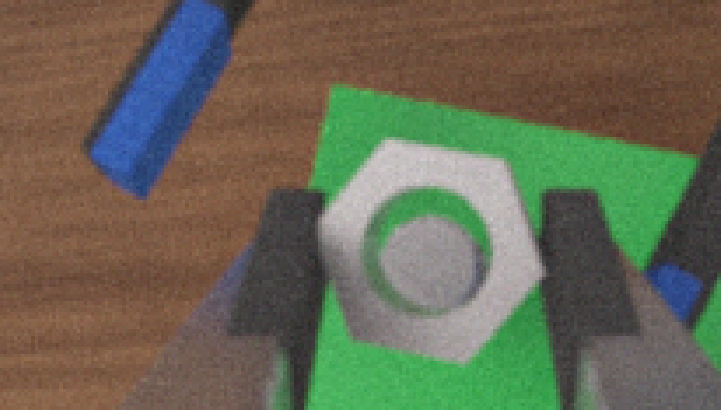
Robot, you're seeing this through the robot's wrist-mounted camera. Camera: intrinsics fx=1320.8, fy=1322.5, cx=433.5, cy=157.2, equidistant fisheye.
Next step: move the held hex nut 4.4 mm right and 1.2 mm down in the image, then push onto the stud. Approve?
No. That move goes the wrong way. Tilt the held hex nut's back end 2° right and 5° up in the image, pivoting on its leading end. Shift the held hex nut 4.4 mm left and 1.2 mm down in the image. Then slide it straight on.

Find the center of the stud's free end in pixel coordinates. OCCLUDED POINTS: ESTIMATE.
(428, 265)

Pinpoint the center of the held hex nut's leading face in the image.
(440, 247)

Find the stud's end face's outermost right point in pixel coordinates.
(475, 265)

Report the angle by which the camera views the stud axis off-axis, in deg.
6

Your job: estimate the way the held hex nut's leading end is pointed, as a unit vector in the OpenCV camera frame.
[0.13, 0.03, 0.99]

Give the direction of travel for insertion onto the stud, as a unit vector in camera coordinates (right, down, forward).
[0.10, 0.12, 0.99]

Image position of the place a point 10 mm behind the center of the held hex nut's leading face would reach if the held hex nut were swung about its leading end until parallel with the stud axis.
(433, 243)

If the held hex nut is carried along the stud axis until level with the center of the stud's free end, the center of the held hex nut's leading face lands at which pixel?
(456, 257)
